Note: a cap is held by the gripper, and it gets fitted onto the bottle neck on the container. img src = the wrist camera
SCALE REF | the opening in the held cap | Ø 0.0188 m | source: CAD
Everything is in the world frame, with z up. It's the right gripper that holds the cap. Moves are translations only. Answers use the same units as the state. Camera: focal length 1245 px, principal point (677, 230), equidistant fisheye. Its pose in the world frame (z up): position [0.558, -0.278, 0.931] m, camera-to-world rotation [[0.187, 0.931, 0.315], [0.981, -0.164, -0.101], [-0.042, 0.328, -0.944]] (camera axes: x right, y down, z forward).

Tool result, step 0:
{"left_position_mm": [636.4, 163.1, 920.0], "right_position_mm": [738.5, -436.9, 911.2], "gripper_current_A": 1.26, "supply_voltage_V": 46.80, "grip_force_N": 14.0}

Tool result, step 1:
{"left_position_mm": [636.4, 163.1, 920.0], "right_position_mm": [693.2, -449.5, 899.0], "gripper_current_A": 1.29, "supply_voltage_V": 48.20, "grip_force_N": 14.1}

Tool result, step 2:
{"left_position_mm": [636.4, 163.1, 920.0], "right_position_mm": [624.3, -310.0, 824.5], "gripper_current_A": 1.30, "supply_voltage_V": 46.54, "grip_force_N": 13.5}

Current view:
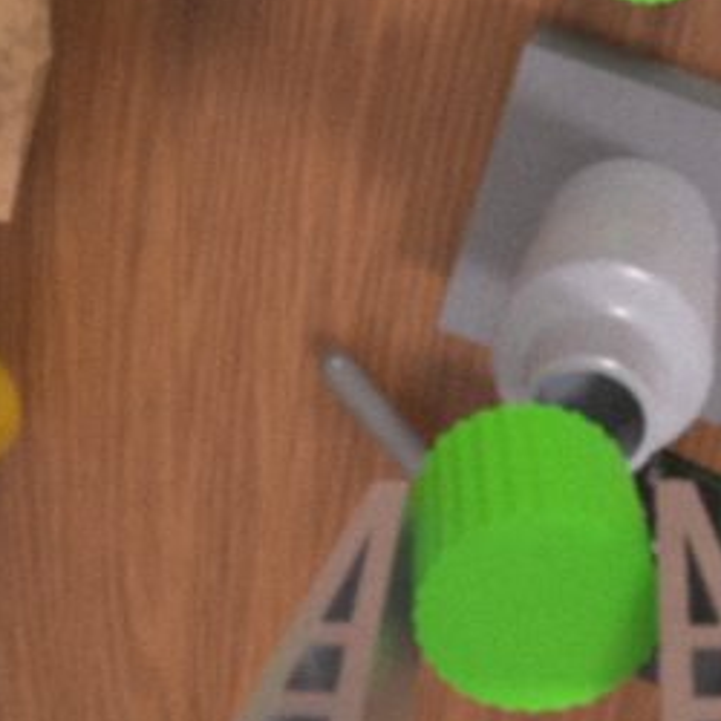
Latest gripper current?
1.30 A

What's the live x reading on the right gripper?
624.3 mm

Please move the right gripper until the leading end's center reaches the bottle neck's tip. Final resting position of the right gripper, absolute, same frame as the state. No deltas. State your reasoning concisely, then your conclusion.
Now at [624.3, -310.0, 824.5]
Move by [-0.3, 5.4, -15.9]
x: 624.3 - 0.3 = 624.0
y: -310.0 + 5.4 = -304.6
z: 824.5 - 15.9 = 808.6
=> [624.0, -304.6, 808.6]

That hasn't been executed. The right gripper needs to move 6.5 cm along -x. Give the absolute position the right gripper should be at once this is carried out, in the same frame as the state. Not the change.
[559.3, -310.0, 824.5]
